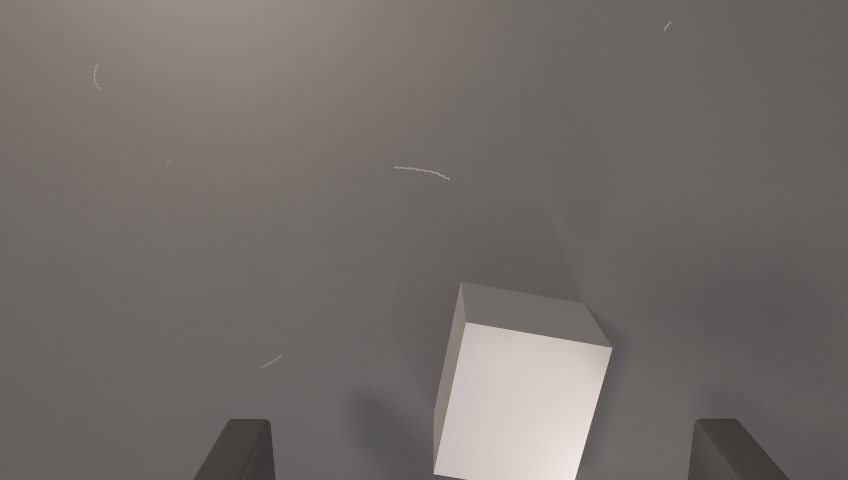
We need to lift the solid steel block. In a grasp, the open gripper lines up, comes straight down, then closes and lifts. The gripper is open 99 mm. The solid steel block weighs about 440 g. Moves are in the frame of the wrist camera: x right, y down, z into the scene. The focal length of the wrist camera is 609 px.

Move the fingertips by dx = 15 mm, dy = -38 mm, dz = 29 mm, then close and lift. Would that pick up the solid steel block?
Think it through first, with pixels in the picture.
Open fingertips: (350, 286) and (698, 285)
Their height above the table: 13 mm
Way in: clear.
The fingers overlap it by 19 mm from their tips.
They meet a corner or a slope.
That's too steep for friction to hold.
Answer: No.

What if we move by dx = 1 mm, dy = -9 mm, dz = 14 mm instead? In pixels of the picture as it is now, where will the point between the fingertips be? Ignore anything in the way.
(480, 399)

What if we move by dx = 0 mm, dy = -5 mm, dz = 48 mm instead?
(466, 385)

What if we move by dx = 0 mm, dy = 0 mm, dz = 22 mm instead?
(472, 425)

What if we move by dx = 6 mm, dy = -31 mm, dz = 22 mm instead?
(495, 314)

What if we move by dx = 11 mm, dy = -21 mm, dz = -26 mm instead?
(547, 393)

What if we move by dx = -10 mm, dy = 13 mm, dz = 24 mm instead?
(436, 470)
